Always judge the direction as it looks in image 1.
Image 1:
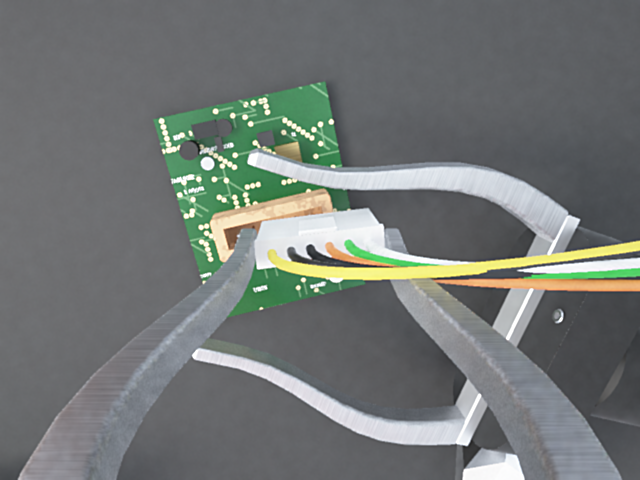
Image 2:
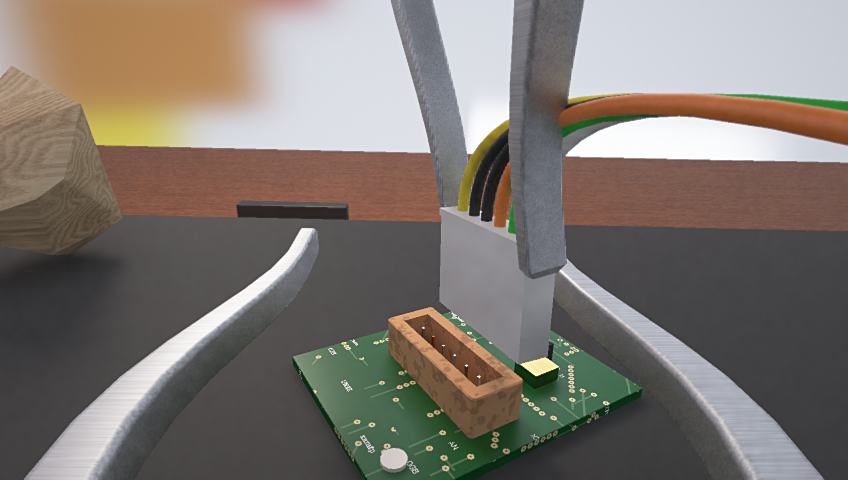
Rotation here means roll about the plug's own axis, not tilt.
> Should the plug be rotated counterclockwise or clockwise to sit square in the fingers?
clockwise
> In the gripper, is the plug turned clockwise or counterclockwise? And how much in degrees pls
7 degrees counterclockwise
